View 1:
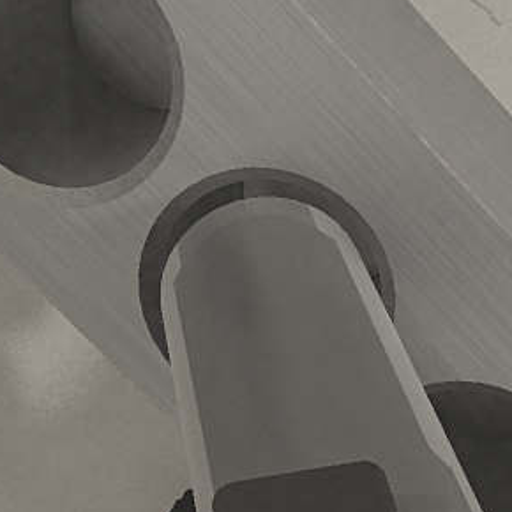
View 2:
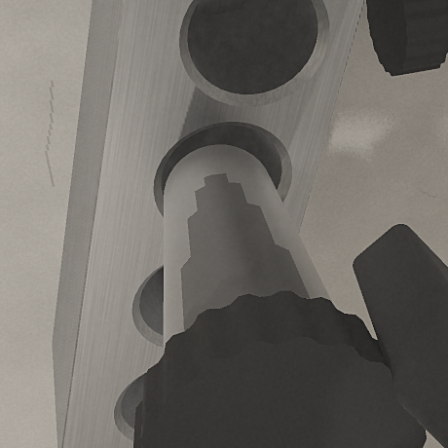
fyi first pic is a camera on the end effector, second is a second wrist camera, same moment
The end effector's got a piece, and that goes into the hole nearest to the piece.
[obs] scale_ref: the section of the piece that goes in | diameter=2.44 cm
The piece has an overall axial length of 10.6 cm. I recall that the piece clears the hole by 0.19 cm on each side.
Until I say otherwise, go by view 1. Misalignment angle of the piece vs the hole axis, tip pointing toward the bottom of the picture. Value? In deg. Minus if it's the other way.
-6
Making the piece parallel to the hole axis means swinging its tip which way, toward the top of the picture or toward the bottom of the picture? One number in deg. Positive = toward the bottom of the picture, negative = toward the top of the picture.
6
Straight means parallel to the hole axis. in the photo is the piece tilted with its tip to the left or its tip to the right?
left
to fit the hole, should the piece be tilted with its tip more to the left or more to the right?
right
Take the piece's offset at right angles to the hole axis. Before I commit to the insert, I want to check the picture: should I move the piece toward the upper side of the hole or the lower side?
Move it toward the lower side in the picture.
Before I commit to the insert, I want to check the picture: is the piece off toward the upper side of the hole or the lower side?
It's off toward the upper side in the picture.
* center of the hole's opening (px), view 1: [265, 295]
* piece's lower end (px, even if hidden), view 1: [263, 289]
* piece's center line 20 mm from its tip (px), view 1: [287, 365]
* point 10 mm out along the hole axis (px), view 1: [246, 323]
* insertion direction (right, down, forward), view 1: [0.11, -0.39, 0.92]
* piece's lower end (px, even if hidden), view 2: [219, 196]
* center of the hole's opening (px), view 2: [224, 182]
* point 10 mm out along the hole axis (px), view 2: [234, 207]
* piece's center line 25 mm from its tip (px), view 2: [227, 230]
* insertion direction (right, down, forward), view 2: [-0.33, -0.52, 0.79]
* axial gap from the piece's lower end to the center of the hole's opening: 4.0 mm
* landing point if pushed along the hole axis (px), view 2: [215, 186]
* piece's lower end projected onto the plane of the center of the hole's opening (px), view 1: [270, 279]
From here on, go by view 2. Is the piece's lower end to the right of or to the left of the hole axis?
left
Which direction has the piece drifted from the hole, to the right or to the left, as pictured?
It has drifted to the left.
